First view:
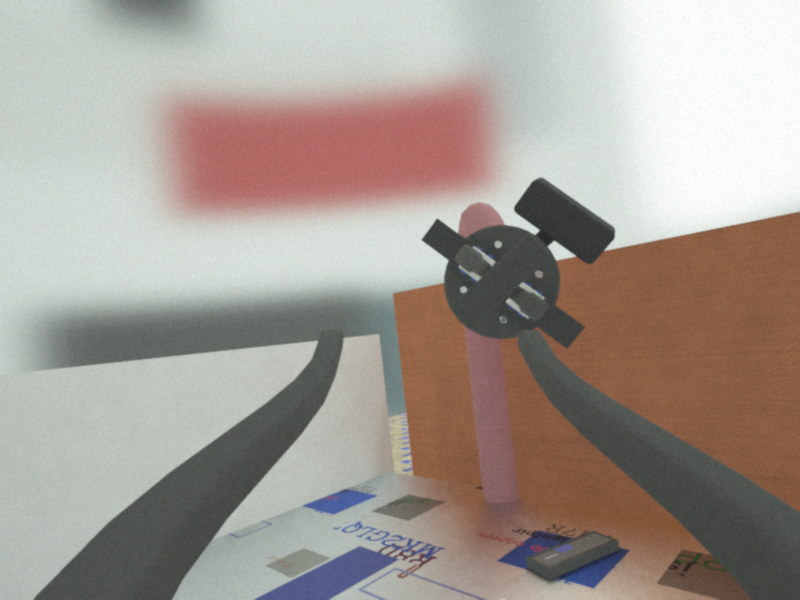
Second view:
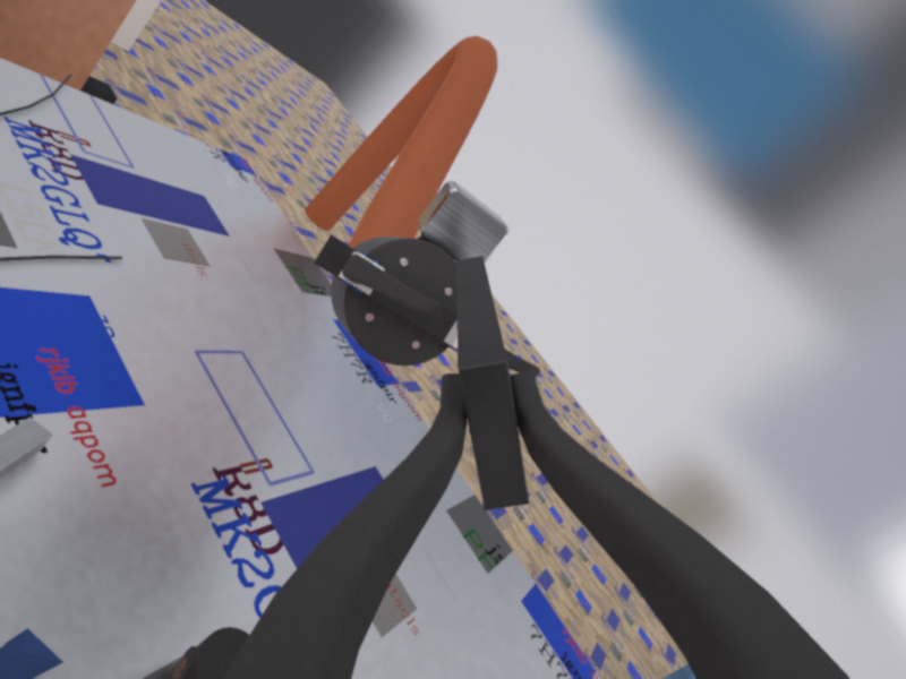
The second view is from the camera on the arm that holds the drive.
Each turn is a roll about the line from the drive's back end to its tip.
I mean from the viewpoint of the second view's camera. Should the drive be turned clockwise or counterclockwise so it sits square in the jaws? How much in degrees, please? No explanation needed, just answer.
clockwise, 10°
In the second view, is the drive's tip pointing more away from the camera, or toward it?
away
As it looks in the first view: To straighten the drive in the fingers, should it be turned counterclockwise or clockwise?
counterclockwise
